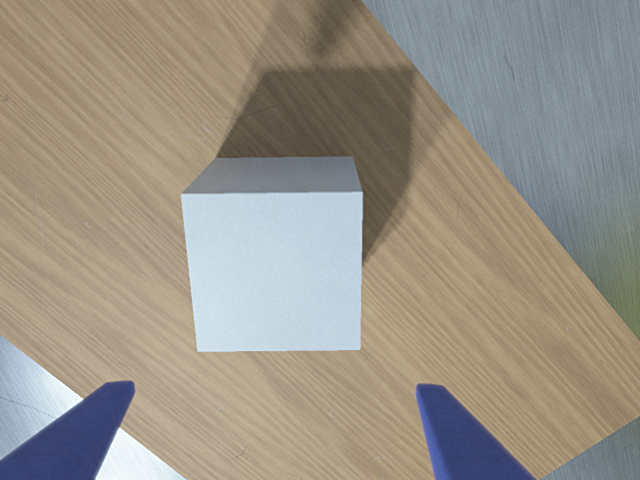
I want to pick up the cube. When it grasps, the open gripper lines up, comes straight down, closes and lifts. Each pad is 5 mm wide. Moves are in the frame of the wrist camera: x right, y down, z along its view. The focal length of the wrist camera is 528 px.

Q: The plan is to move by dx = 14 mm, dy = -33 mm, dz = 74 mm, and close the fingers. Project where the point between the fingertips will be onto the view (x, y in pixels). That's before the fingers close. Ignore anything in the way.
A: (330, 245)

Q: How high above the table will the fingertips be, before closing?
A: 32 mm

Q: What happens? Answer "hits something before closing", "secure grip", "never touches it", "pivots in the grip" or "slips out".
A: hits something before closing

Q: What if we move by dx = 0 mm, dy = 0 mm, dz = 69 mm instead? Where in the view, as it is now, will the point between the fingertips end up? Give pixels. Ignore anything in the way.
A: (290, 335)

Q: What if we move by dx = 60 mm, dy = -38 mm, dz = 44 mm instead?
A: (476, 230)
